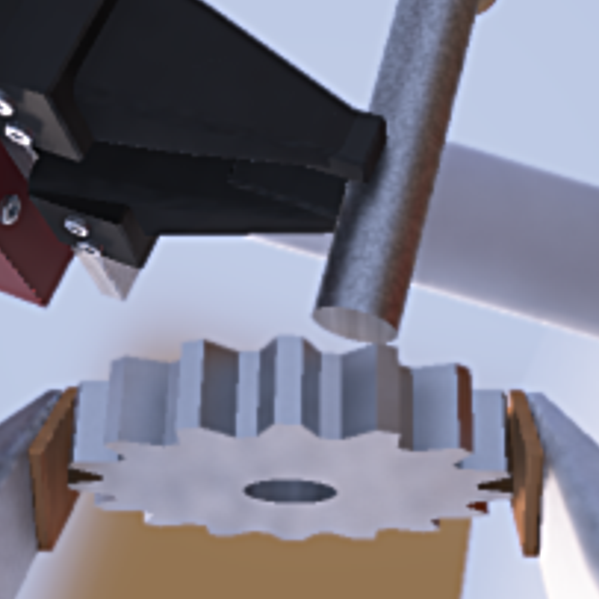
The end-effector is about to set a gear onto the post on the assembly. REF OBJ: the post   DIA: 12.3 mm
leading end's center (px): [292, 416]
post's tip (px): [354, 325]
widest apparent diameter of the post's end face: 89 px
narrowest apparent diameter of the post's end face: 30 px
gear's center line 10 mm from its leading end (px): [290, 487]
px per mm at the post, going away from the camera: 2.5
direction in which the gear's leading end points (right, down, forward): [0.02, -0.91, 0.42]
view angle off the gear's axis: 72.0 deg
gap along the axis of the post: 13.7 mm
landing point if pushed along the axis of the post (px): [317, 324]
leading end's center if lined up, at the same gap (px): [330, 419]
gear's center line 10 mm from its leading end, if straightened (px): [273, 486]
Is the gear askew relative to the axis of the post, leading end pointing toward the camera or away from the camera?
away
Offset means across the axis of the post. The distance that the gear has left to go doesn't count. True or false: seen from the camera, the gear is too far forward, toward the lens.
False
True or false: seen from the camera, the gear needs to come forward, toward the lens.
True
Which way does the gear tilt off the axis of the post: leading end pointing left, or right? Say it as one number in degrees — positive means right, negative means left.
-13.1
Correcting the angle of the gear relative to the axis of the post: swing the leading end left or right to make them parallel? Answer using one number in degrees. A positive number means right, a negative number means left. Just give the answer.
13.1
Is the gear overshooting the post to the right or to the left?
left
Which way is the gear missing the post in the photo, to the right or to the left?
It's missing it to the left.
